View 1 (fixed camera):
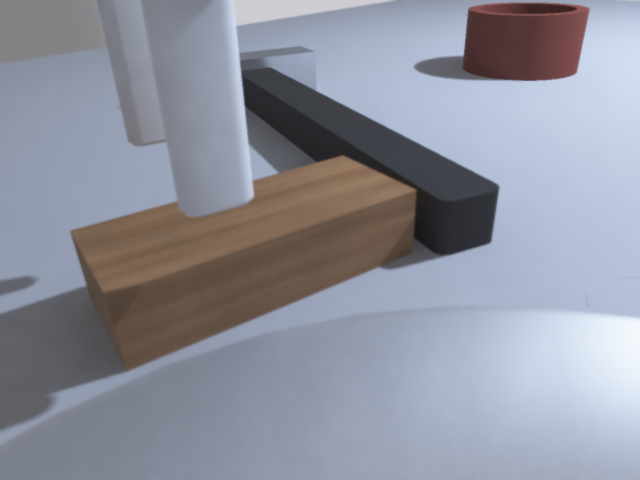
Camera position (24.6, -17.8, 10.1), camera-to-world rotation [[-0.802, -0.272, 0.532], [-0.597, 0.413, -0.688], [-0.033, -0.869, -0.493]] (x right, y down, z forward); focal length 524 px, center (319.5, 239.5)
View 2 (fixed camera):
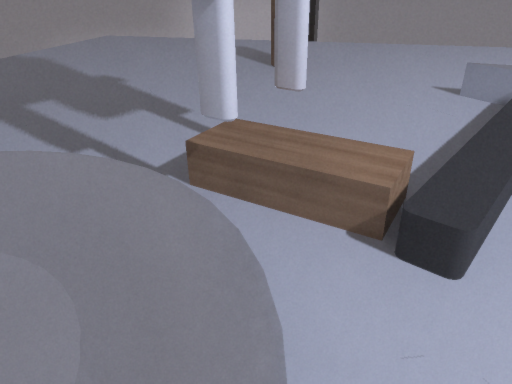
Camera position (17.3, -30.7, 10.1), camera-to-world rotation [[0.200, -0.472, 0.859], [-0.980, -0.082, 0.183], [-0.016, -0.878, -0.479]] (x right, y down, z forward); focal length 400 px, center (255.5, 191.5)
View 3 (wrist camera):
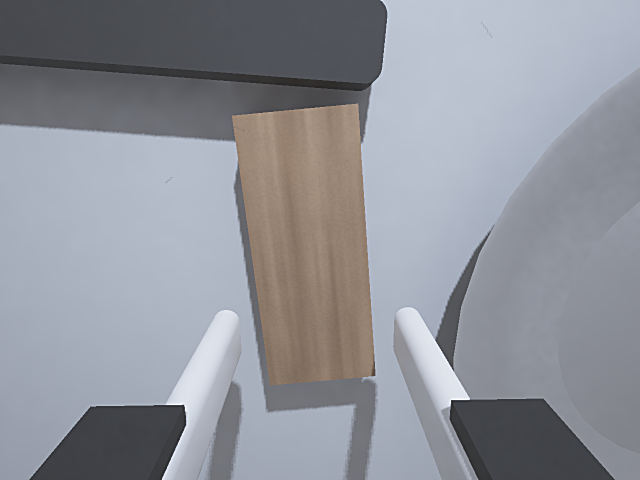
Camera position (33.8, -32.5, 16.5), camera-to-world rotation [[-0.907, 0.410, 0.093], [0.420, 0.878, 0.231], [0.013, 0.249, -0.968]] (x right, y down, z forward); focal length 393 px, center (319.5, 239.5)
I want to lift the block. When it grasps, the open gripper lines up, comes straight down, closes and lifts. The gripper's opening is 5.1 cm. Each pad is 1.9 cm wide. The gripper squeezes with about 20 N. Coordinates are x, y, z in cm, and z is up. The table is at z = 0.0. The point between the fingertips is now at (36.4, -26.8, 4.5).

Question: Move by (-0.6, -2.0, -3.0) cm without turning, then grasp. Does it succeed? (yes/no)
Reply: yes

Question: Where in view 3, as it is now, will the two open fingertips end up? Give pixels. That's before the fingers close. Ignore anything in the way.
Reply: (244, 251) and (373, 249)

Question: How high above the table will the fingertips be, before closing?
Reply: 1.5 cm

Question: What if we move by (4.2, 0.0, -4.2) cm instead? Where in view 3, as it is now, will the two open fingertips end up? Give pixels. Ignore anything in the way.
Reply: (175, 324) and (288, 322)

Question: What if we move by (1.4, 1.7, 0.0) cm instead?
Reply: (230, 389) and (375, 387)
